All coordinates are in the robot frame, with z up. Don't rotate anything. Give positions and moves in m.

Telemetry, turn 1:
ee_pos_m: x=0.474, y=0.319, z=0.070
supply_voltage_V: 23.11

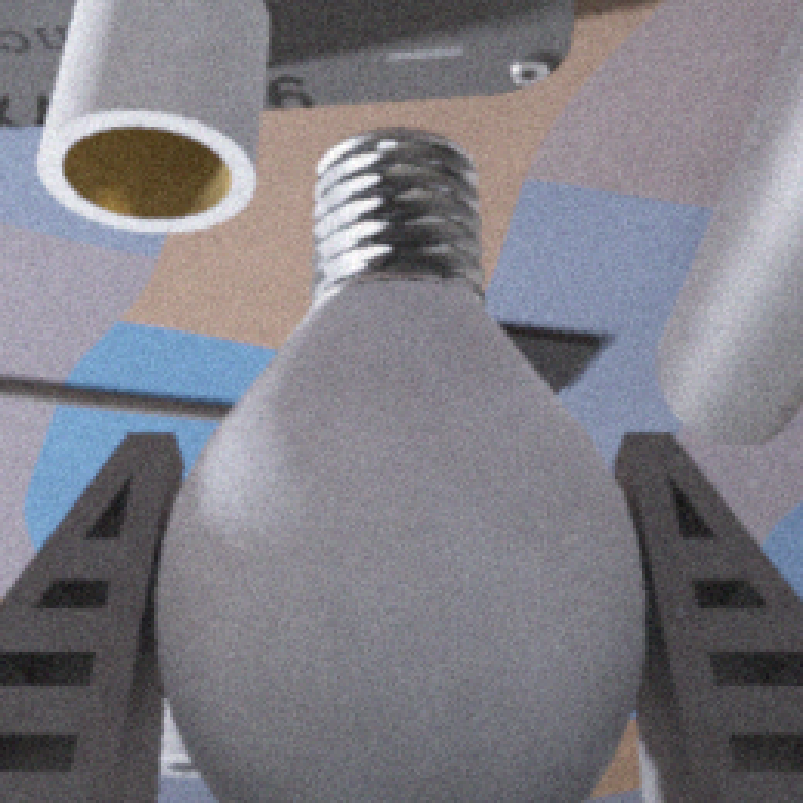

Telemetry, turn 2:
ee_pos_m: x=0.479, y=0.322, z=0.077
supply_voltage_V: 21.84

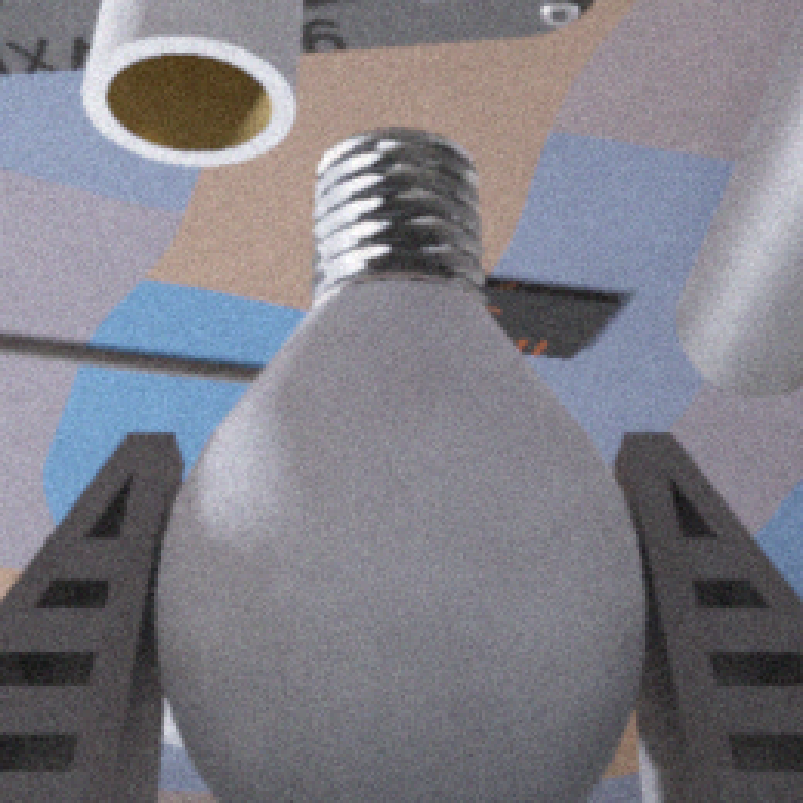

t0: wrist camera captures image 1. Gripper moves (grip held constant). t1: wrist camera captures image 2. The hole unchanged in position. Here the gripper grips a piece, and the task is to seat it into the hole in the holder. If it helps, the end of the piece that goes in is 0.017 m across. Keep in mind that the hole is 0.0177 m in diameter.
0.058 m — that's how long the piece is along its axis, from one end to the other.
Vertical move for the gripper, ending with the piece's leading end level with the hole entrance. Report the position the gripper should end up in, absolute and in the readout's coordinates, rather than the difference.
x=0.479, y=0.322, z=0.070
